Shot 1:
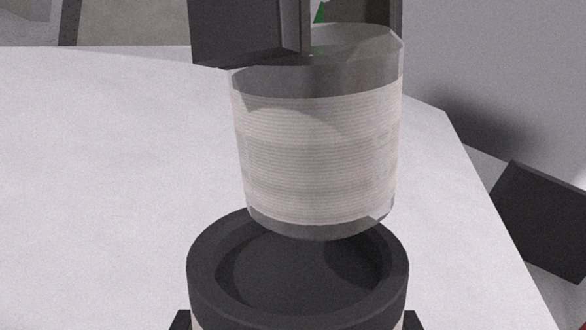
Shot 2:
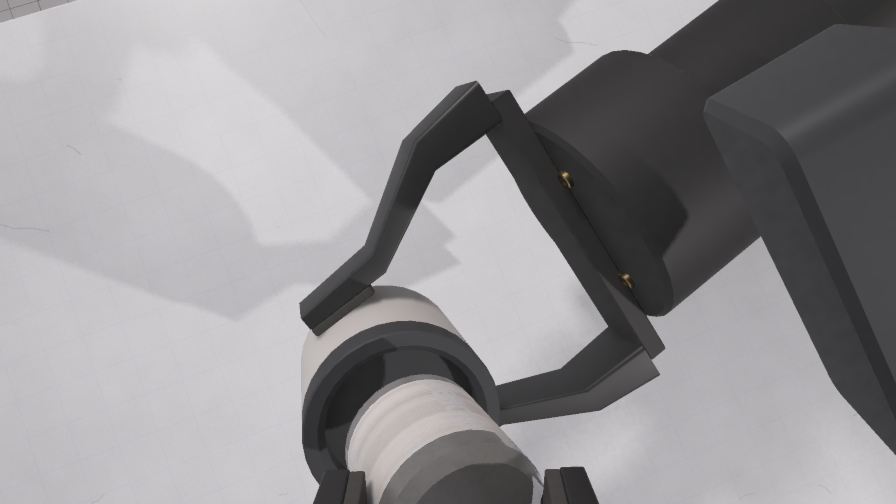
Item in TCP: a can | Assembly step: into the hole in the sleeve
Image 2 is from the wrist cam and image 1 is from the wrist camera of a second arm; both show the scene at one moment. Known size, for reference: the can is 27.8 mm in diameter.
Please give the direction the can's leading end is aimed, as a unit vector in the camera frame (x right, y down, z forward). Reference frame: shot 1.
[0.07, 0.89, 0.45]
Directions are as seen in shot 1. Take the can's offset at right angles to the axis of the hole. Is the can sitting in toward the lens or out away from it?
in
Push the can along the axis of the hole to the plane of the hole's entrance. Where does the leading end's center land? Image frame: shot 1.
(318,253)
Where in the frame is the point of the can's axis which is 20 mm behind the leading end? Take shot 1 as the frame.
(315,101)
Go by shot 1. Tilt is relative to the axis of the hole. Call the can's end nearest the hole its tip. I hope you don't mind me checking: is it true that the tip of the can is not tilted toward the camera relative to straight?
Yes
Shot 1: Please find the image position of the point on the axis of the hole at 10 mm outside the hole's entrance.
(298,204)
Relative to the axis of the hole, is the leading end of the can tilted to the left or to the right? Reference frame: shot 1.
Right
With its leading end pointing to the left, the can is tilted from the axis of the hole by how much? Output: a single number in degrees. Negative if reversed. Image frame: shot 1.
-4
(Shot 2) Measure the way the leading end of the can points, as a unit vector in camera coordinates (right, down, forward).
[-0.37, -0.19, 0.91]
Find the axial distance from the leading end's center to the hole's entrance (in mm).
11.6 mm
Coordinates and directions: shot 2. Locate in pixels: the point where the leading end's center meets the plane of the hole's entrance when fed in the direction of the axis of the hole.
(401,409)
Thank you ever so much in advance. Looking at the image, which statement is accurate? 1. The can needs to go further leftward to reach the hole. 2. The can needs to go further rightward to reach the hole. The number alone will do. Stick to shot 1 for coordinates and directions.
1
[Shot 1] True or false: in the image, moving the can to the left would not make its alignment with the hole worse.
True
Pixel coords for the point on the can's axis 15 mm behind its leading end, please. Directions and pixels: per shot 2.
(437,476)
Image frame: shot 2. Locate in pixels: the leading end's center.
(411,435)
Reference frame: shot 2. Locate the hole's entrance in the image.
(405,427)
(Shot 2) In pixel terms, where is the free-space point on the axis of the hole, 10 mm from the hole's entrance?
(414,450)
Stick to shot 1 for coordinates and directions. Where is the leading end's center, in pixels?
(319,201)
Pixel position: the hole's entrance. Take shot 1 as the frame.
(297,247)
